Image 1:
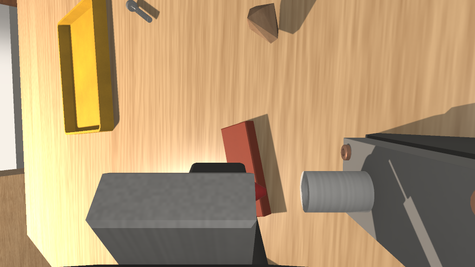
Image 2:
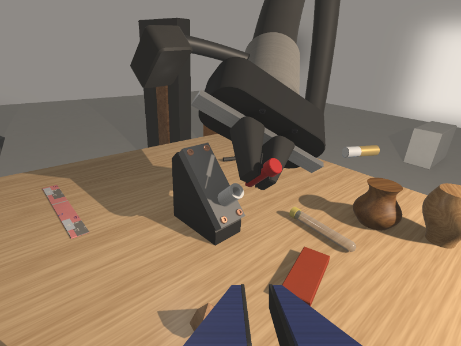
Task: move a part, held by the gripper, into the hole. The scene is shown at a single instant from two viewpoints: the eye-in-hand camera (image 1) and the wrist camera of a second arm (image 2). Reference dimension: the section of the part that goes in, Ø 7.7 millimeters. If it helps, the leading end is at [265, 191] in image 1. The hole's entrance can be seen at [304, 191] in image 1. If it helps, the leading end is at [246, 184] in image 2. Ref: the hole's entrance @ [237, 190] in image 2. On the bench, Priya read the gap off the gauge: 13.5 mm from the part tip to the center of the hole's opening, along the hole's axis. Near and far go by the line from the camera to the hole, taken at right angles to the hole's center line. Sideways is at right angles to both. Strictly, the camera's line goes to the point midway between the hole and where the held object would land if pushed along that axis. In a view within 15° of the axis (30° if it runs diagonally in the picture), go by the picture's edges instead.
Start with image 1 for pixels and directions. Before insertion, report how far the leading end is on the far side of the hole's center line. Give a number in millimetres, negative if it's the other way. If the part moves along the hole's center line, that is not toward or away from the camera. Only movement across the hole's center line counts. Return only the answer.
0
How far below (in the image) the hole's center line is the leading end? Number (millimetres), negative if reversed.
0
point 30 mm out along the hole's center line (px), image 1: [218, 191]
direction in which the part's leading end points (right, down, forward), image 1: [1.00, 0.00, 0.01]
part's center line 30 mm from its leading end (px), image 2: [269, 169]
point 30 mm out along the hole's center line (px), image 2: [258, 177]
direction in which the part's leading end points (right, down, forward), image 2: [-0.53, 0.41, 0.74]
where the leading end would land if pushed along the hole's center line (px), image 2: [237, 190]
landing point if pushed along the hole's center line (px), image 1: [304, 191]
